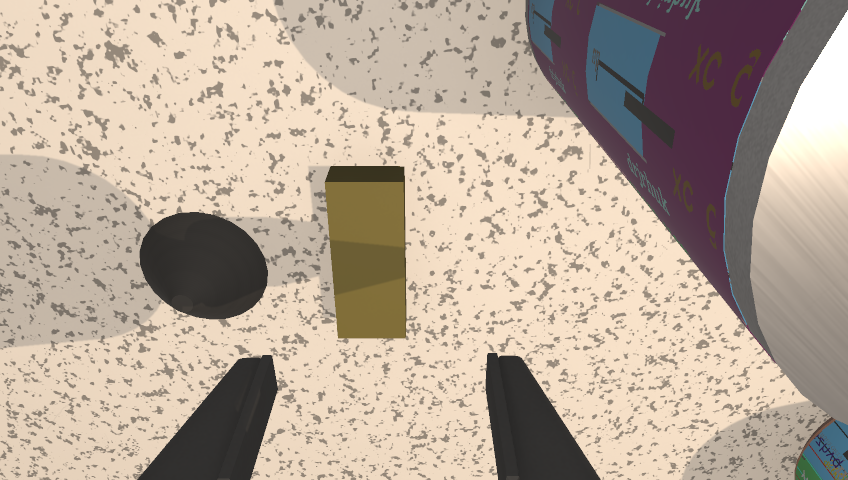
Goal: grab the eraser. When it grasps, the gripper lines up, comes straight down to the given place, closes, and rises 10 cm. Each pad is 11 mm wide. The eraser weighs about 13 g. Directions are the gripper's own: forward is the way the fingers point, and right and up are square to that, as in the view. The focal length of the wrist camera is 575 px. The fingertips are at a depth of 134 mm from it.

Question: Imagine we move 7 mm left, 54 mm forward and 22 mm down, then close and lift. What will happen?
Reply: It's held firmly, and lifts cleanly.
